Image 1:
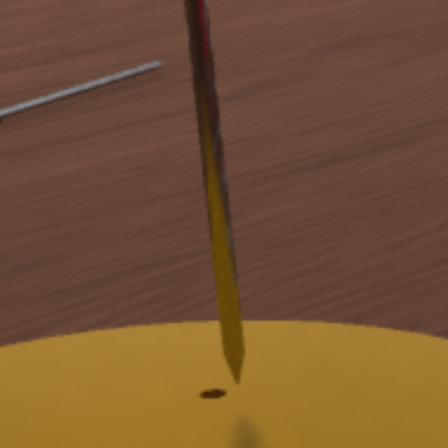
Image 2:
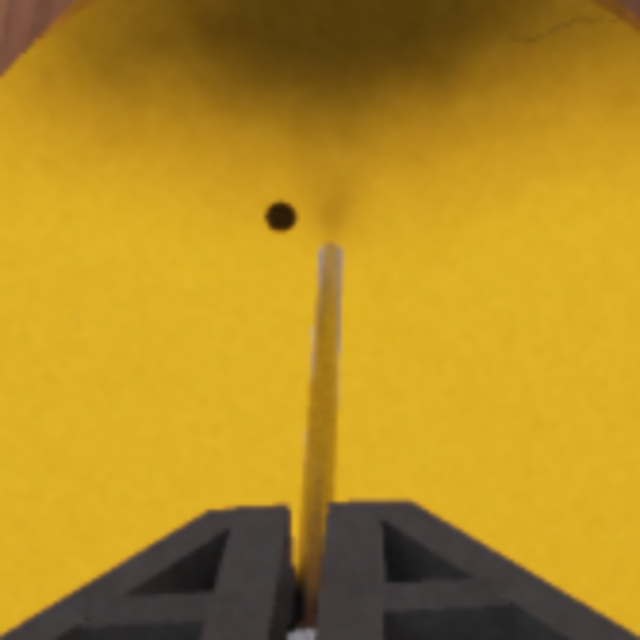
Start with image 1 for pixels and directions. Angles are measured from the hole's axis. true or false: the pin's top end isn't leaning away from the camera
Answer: true
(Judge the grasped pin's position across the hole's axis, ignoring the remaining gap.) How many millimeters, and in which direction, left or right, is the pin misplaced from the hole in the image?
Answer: 3 mm, right
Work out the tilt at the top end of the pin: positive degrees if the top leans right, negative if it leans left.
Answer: -2°
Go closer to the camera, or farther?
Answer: Farther.
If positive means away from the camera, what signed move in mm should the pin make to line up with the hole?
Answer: +4 mm
